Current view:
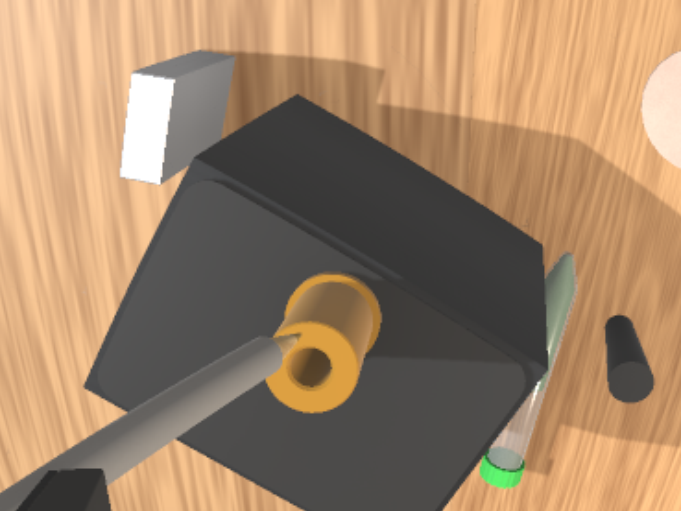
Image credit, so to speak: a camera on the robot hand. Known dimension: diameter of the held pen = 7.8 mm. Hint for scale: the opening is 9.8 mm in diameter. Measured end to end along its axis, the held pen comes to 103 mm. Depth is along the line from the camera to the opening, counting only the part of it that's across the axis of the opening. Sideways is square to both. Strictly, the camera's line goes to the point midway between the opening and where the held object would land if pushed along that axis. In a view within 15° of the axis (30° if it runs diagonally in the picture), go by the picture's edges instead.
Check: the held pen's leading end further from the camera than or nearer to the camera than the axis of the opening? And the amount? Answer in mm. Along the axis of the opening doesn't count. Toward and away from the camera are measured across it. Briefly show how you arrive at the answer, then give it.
Leading end at [300, 334], opening at [310, 368]
Gap along the axis ≈ 14.6 mm
Pushed straight in, it lands at [310, 316]
Its miss has a component of 47.4 px nearer to the camera
Scale that way ≈ 4.11 px/mm
Offset = 47.4 / 4.11 = 11.5 mm
So: nearer, 11.5 mm

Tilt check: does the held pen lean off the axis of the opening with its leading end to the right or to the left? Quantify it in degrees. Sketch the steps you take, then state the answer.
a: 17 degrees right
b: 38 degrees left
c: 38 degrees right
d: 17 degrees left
Leading end at [300, 334]
50 mm back along its center line: [155, 423]
If it were straight, that would be at [249, 428]
The difference has a component of 89.9 px to the left
At about 6.24 px/mm, that's 89.9 / 6.24 = 14.4 mm
Its back end leans asin(14.4 / 50) = 17° that way, so its leading end points to the right
So: a

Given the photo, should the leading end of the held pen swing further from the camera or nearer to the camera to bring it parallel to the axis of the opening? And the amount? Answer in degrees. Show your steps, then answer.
Leading end at [300, 334]
50 mm back along its center line: [155, 423]
If it were straight, that would be at [249, 428]
The difference has a component of 43.5 px further from the camera
At about 5.61 px/mm, that's 43.5 / 5.61 = 7.8 mm
Its back end leans asin(7.8 / 50) = 9° that way, so its leading end points nearer to the camera
So: further, 9 degrees
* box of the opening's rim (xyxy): [289, 348, 331, 388]
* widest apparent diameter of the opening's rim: 42 px
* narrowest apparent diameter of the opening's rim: 39 px
